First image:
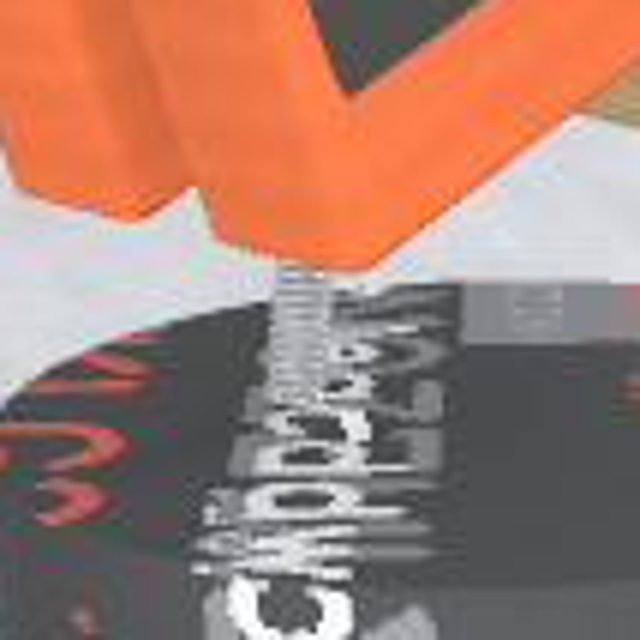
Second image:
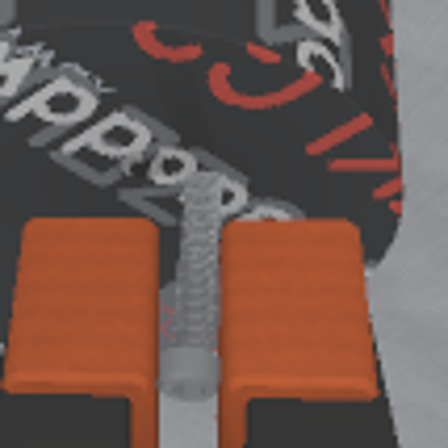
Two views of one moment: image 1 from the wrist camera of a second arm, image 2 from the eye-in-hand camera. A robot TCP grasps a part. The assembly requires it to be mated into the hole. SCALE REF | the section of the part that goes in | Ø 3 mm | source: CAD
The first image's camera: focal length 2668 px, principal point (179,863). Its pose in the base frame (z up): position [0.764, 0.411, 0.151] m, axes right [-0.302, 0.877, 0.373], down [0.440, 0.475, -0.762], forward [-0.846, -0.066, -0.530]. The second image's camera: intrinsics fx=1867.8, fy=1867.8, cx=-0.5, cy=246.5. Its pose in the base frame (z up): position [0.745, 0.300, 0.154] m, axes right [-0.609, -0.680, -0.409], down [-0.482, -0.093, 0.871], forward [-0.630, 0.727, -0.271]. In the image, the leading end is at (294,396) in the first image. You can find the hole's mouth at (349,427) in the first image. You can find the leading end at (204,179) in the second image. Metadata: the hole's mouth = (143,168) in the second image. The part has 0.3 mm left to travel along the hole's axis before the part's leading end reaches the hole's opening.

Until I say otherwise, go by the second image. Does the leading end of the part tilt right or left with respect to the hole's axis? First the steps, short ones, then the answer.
Leading end at (204,179)
10 mm back along its center line: (195,290)
If it were straight, that would be at (204,285)
The difference has a component of 8.1 px left
At about 13.22 px/mm, that's 8.1 / 13.22 = 0.6 mm
Its tail end leans asin(0.6 / 10) = 3° that way, so its leading end points right
So: right

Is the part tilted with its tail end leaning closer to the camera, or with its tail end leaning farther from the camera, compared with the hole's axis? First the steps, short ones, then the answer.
If it were straight, the part would be seen about 53° from end-on
It's seen about 58° from end-on
Its tail end leans 58 - 53 = 5° farther from the camera, so its leading end points closer to the camera
So: farther

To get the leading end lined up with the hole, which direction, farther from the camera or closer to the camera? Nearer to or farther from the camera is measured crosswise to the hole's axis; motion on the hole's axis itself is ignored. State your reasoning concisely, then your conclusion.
The second image: leading end at (204,179), hole at (143,168)
The first image: leading end at (294,396), hole at (349,427)
Let g be the gap along the axis, d the offset away from the second image's camera, and s the offset to the right in the second image
s ≈ 4.8 mm
In the second image it looks 0.7 mm out along the axis: 0.8 g + 0.6 d - 0.01 s = 0.7
In the first image it looks -2.5 mm across the axis (right is positive): 0.75 d - 0.66 s = -2.5
Solving: g = 0.3 mm, d = 0.9 mm
So: closer

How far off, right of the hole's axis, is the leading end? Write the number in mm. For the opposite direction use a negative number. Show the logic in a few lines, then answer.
Leading end at (204,179), hole at (143,168)
Gap along the axis ≈ 0.3 mm
Pushed straight in, it lands at (204,176)
Its miss has a component of 61.5 px right
Scale that way ≈ 12.73 px/mm
Offset = 61.5 / 12.73 = 4.8 mm
So: 4.8
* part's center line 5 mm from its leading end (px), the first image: (302,290)
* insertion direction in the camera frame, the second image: [0.07, -0.82, 0.56]
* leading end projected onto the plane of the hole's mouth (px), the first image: (295,402)

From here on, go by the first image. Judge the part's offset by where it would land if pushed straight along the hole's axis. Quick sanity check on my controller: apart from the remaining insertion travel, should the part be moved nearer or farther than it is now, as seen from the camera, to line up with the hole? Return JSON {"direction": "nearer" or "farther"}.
{"direction": "nearer"}

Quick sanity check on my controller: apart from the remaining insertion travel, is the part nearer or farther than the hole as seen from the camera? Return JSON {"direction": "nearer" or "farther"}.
{"direction": "farther"}
